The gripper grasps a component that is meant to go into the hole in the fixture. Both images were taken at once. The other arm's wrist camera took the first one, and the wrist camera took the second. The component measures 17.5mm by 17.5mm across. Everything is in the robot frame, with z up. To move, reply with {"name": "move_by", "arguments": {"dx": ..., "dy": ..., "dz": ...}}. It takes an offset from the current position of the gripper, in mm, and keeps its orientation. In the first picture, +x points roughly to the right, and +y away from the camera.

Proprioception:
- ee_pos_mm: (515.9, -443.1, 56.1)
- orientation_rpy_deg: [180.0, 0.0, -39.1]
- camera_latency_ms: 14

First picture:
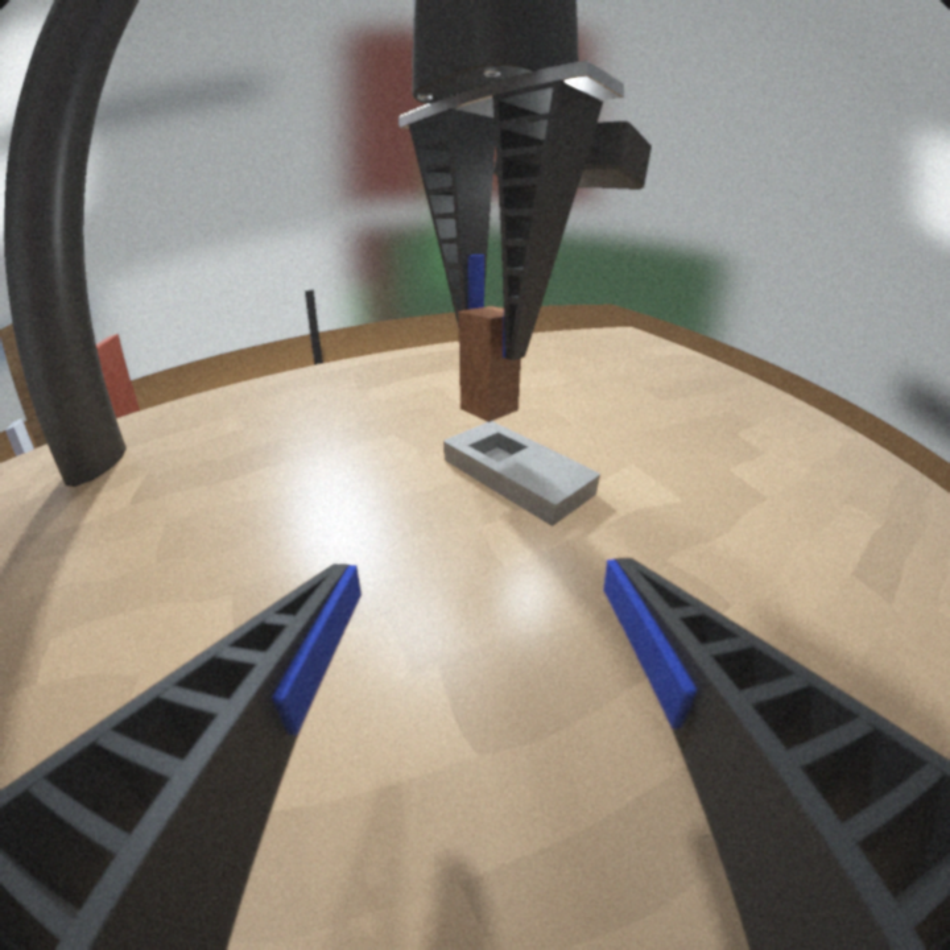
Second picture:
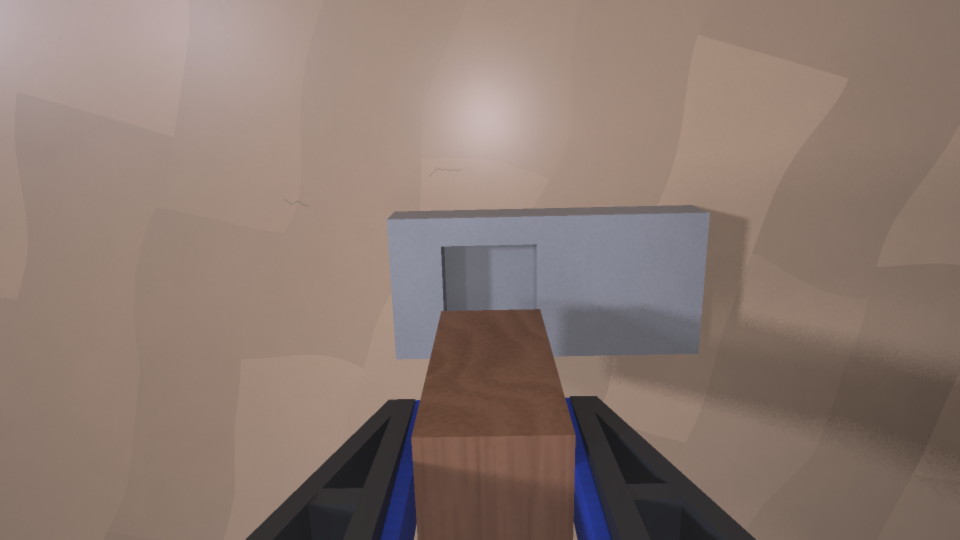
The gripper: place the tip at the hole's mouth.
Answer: {"name": "move_by", "arguments": {"dx": 3.8, "dy": 4.8, "dz": -19.9}}

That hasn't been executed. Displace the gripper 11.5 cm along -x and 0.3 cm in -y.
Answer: {"name": "move_by", "arguments": {"dx": -115.0, "dy": -3.0, "dz": 0.0}}
